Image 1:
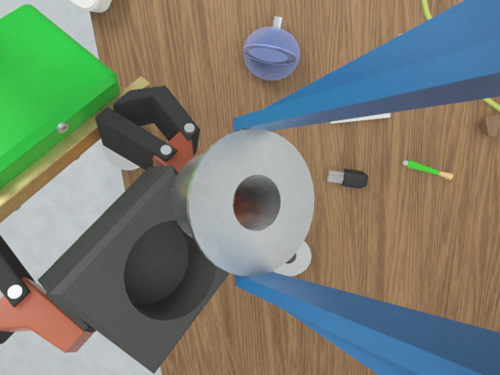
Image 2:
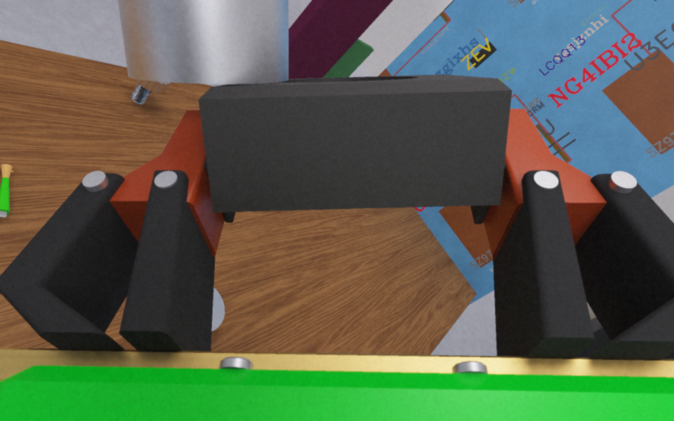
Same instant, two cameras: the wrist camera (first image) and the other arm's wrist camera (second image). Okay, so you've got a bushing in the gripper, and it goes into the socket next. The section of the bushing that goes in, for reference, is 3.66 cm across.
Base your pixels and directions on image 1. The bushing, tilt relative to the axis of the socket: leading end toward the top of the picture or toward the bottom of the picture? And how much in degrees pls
2° up

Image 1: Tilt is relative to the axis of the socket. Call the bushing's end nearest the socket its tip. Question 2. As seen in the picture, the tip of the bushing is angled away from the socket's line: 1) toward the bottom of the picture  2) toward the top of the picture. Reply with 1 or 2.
2

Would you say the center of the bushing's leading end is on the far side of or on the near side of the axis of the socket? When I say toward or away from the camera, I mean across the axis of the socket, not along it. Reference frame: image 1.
far side

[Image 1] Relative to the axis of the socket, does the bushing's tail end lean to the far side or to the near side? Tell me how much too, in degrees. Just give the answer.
4° to the near side

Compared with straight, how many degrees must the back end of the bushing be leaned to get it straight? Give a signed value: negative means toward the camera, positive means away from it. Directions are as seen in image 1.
+4°
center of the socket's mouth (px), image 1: [173, 270]
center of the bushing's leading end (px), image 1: [214, 197]
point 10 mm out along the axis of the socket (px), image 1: [185, 275]
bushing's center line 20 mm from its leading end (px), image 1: [238, 200]
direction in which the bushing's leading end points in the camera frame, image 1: [-0.52, -0.03, 0.85]
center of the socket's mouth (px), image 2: [343, 79]
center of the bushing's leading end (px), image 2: [212, 76]
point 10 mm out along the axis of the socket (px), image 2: [342, 37]
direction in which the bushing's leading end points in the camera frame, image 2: [-0.04, 0.93, 0.37]
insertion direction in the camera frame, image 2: [0.03, 0.95, 0.32]
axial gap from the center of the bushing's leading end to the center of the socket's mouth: 2 mm
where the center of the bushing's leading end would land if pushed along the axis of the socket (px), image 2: [213, 83]
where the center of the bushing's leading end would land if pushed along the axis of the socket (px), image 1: [212, 197]

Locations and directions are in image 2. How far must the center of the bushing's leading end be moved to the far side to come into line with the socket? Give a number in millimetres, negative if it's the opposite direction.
3

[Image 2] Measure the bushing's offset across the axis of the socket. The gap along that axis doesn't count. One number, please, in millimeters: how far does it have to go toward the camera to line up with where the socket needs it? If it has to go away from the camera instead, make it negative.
-3 mm

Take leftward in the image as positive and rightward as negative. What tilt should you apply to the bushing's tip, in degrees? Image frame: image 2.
-4°
